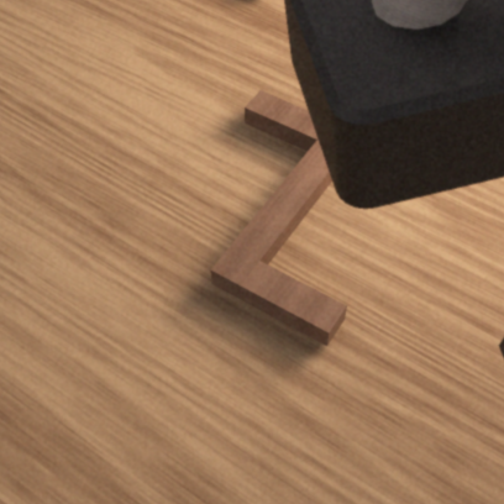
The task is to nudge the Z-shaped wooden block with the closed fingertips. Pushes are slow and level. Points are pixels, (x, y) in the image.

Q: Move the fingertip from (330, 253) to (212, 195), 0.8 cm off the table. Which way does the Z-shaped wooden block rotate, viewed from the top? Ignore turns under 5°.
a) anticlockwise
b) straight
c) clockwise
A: c
